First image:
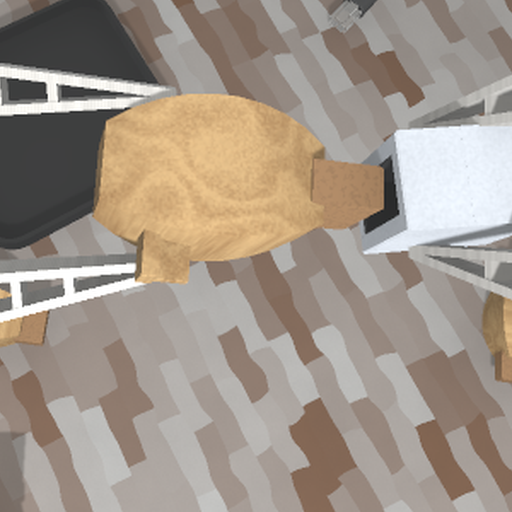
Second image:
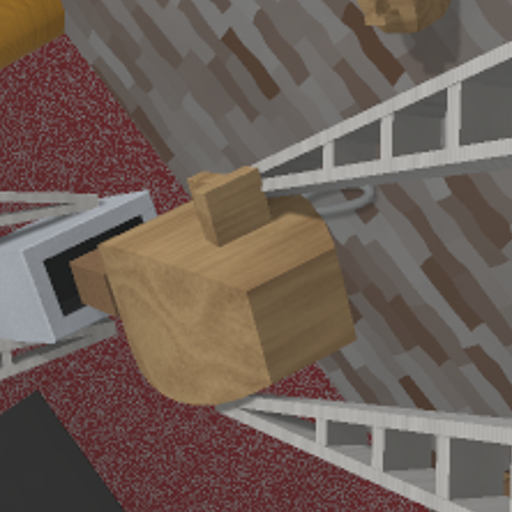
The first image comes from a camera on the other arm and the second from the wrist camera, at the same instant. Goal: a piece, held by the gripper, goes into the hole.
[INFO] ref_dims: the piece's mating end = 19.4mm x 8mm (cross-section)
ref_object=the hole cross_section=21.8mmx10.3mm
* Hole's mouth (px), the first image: (377, 197)
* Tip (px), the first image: (363, 200)
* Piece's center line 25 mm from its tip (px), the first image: (238, 186)
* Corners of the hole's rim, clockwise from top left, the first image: (358, 183), (391, 156), (398, 213), (365, 233)
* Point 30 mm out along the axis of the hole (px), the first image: (221, 208)
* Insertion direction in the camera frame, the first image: [1.00, -0.07, 0.06]
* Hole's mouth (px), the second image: (103, 265)
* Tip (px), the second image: (119, 260)
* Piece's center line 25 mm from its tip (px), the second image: (196, 283)
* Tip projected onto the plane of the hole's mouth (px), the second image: (113, 260)
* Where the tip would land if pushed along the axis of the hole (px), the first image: (373, 199)
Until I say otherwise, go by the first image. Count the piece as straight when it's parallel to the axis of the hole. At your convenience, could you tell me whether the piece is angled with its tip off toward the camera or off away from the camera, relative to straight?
Away
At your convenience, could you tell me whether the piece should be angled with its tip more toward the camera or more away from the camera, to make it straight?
Toward
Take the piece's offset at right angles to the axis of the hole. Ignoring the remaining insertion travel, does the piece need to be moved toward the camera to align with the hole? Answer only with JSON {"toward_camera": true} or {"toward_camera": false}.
{"toward_camera": true}
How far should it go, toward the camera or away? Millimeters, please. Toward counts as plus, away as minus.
+2 mm
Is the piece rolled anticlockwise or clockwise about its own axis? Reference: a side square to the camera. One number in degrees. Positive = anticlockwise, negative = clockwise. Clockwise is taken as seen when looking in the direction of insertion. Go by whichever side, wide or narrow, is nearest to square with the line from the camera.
16
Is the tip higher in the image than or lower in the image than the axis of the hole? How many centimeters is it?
0.0 cm
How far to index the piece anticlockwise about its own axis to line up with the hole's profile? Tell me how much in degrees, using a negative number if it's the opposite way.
-2
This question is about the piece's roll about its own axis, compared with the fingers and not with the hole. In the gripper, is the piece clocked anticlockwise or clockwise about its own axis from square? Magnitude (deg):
26 degrees anticlockwise
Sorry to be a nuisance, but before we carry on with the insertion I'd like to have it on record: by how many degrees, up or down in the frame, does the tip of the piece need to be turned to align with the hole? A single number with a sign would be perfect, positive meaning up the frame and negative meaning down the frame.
+10°
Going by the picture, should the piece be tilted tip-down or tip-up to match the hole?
tip-up
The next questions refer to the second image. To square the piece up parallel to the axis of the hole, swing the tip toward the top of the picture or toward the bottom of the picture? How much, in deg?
11 degrees down
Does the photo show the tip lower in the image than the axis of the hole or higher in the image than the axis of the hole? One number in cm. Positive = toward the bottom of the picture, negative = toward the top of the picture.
-0.1
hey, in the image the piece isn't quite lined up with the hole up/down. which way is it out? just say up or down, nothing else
up
